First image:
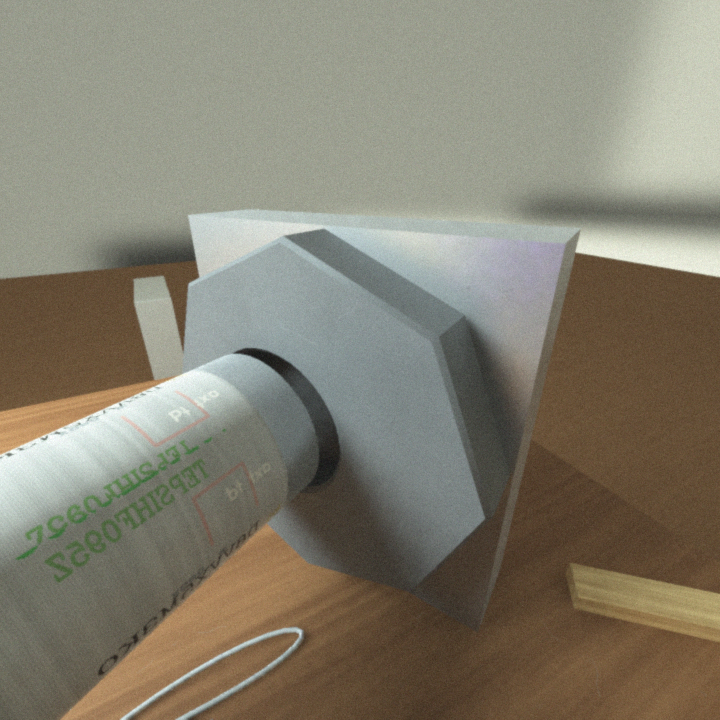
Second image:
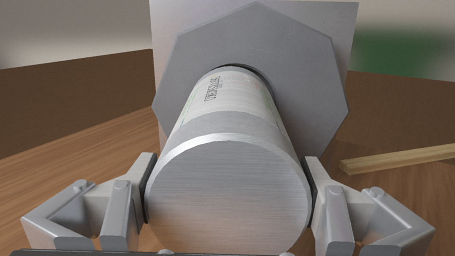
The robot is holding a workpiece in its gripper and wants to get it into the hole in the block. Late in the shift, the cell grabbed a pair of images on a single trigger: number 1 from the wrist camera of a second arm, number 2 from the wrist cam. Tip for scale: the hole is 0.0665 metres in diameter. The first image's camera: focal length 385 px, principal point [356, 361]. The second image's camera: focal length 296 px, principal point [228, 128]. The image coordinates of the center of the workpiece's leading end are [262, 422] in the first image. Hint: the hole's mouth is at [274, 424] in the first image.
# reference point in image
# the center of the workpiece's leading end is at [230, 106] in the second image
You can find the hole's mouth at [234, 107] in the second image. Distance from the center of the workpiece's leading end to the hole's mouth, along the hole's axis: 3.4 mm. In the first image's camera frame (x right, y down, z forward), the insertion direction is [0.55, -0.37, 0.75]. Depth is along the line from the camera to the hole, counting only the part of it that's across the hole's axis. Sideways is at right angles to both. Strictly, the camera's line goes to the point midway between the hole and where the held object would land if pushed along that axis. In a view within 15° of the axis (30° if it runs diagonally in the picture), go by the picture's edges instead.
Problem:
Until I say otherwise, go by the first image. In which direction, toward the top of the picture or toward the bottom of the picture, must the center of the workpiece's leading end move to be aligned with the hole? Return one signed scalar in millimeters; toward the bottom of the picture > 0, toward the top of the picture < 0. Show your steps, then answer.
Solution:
Leading end at [262, 422], hole at [274, 424]
Gap along the axis ≈ 3.4 mm
Pushed straight in, it lands at [267, 418]
Its miss has a component of 7.9 px toward the top of the picture
Scale that way ≈ 2.3 px/mm
Offset = 7.9 / 2.3 = 3.4 mm
Answer: 3.4

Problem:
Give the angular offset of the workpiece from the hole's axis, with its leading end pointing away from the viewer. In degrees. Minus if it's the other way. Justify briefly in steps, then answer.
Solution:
Leading end at [262, 422]
50 mm back along its center line: [152, 496]
If it were straight, that would be at [152, 496]
The difference has a component of 0.0 px toward the viewer
At about 1.01 px/mm, that's 0.0 / 1.01 = 0.0 mm
Its back end leans asin(0.0 / 50) = 0° that way
Answer: 0
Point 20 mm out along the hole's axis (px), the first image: [238, 449]
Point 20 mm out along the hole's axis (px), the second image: [235, 115]
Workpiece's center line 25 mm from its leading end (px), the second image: [230, 117]
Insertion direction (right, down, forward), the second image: [0.01, -0.38, 0.93]
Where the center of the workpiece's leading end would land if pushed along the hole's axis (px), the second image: [230, 105]
